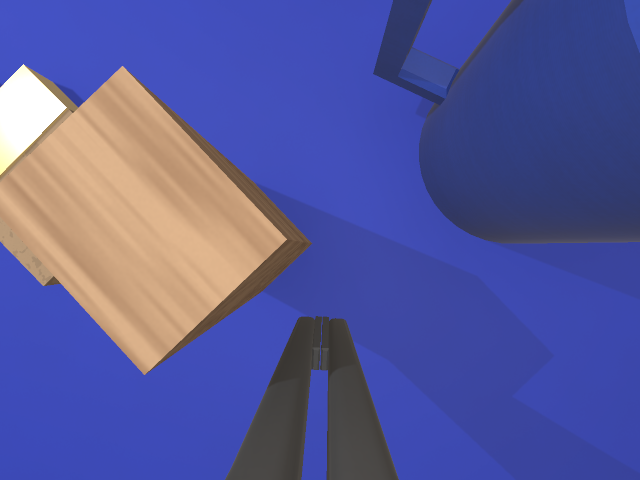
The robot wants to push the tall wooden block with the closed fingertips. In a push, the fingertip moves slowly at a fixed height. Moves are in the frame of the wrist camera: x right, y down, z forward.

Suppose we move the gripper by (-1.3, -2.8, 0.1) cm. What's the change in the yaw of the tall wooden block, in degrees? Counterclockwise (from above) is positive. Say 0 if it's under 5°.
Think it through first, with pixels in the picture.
The push goes from (321, 325) to (283, 240).
In the picture, it goes mostly up.
The center of mass is at (225, 231). Projected to the push's height, it's at (236, 233).
The push's line passes right of the center of mass.
Pushing up, right of the center of mass, turns it counterclockwise.
Answer: 15
